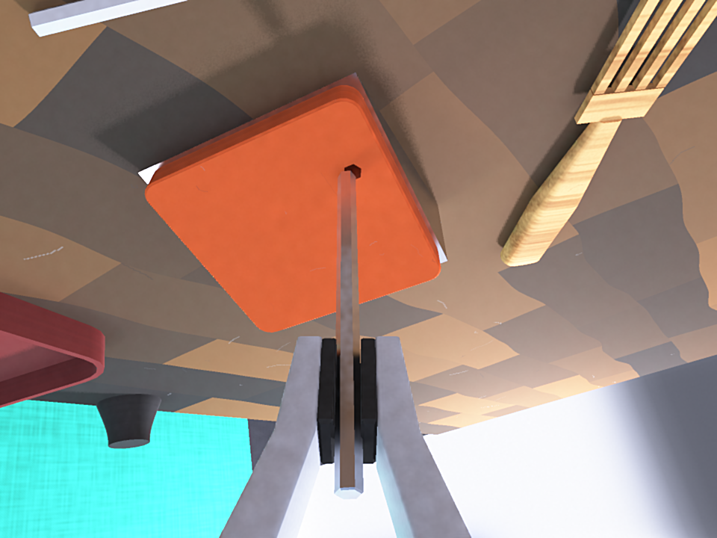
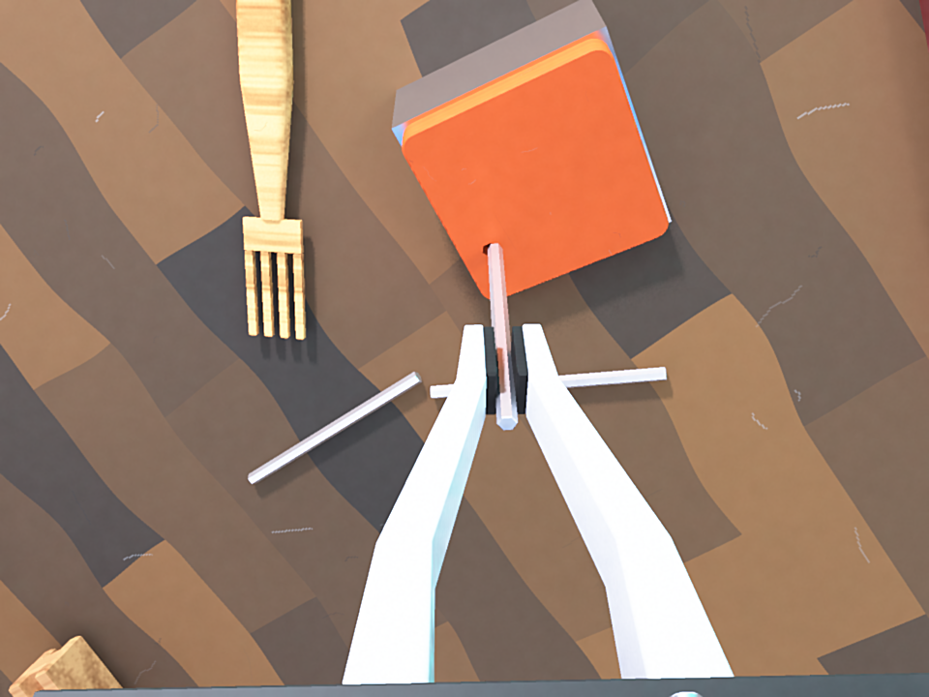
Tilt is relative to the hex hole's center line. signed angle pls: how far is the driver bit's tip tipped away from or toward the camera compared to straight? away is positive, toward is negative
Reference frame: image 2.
+4°

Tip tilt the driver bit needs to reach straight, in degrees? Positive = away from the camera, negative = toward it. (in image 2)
-4°

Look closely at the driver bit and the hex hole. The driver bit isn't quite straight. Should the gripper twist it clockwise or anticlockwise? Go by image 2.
anticlockwise

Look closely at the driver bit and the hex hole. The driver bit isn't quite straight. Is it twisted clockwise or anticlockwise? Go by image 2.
clockwise

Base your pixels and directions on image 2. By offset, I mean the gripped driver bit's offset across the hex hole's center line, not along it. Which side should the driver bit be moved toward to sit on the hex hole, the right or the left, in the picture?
left

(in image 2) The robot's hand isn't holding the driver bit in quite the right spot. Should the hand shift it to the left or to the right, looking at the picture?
It should shift it to the left.

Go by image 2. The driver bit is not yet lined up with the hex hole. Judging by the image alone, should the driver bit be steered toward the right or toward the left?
Toward the left
